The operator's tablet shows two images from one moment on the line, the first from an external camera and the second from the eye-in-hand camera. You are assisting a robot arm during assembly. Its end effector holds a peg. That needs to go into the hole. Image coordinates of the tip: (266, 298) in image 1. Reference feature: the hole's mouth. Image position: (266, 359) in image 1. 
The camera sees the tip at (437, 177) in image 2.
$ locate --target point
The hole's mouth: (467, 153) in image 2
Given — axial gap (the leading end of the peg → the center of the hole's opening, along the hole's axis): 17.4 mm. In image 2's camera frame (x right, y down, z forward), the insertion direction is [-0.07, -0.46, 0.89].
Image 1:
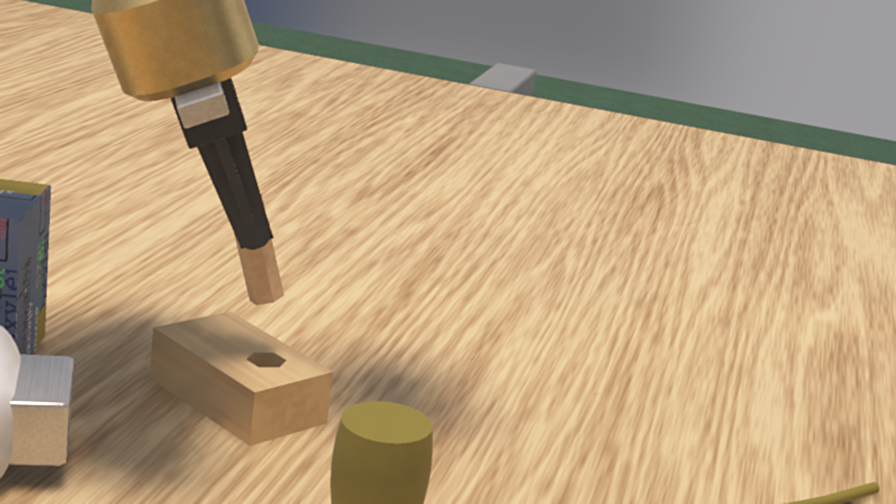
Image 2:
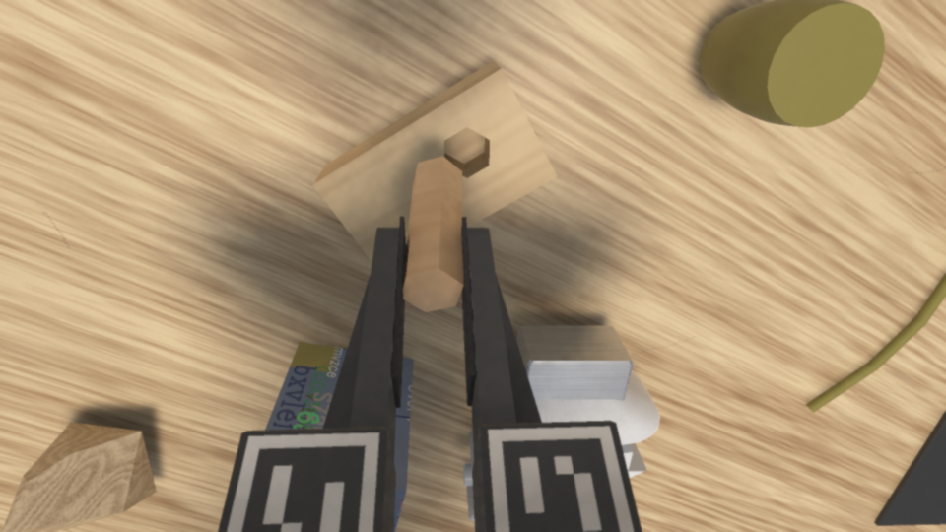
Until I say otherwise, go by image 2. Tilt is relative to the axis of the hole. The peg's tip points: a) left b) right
b
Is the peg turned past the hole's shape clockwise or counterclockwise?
clockwise
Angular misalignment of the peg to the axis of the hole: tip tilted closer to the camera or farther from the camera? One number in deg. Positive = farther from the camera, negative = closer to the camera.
-16
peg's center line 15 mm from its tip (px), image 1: (256, 252)
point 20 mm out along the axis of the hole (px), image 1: (272, 299)
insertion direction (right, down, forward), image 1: [-0.13, 0.94, 0.33]
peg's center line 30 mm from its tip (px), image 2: (432, 278)
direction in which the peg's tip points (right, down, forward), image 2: [-0.02, -0.69, 0.72]
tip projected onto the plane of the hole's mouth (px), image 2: (436, 155)
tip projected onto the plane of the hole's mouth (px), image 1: (261, 350)
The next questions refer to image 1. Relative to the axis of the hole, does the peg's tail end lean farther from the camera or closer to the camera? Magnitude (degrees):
0 degrees
